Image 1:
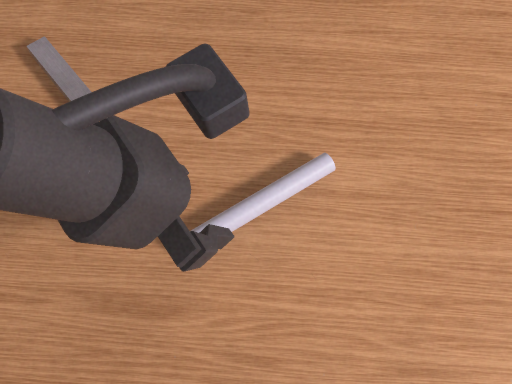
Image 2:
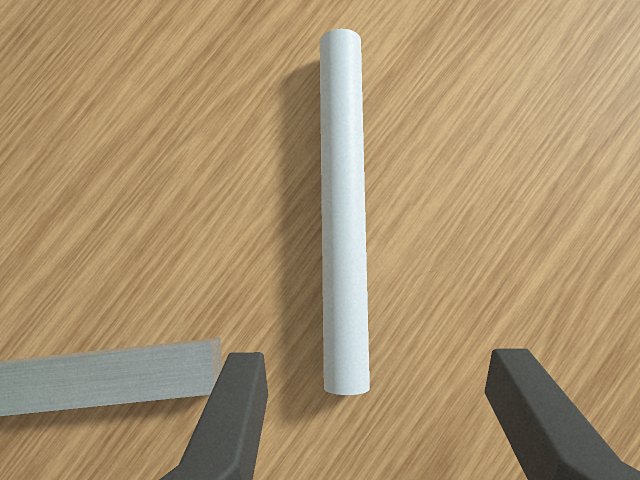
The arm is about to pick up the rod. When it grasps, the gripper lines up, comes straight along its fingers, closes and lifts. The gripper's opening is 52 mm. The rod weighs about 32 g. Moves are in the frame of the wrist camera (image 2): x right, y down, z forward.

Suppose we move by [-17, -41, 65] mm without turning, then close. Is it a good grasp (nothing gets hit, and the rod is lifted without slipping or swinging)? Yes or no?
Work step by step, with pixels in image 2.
Open fingertips: [248, 219] and [375, 216]
Their height above the table: 10 mm
Way in: clear.
The fingers overlap it by 13 mm from their tips.
Width at the pads: 17 mm
Once gripped, the pads press on it about 5° from head-on.
Weight: about 32 g
Center of mass: [343, 206]
The pads can hold that.
Answer: Yes

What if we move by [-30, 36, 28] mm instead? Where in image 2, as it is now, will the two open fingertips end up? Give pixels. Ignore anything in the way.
[181, 458] and [348, 457]

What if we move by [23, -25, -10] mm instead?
[370, 273] and [622, 268]

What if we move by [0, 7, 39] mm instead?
[282, 356] and [436, 353]

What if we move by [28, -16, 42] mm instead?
[362, 287] and [514, 284]

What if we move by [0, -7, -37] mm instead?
[228, 422] and [608, 418]
